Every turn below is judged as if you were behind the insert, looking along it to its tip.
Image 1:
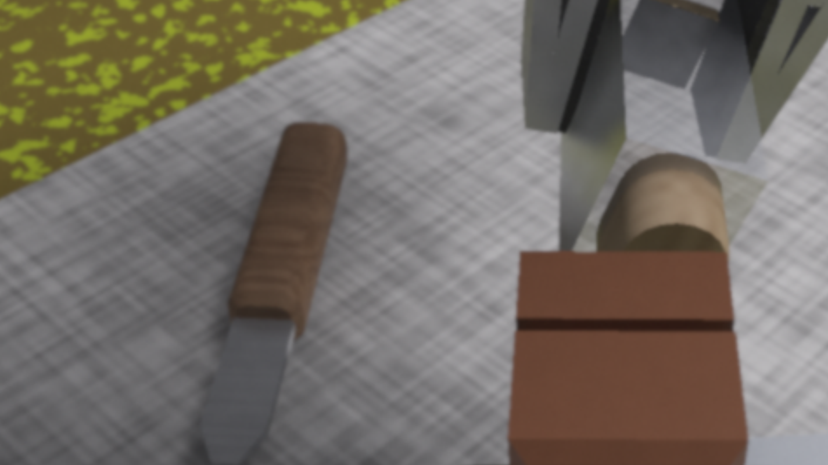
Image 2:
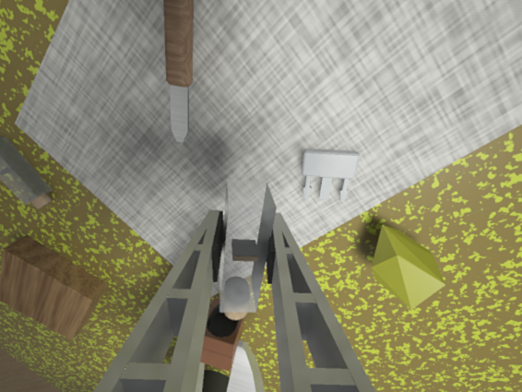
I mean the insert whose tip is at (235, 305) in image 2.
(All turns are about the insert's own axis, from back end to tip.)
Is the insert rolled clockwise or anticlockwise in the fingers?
Anticlockwise
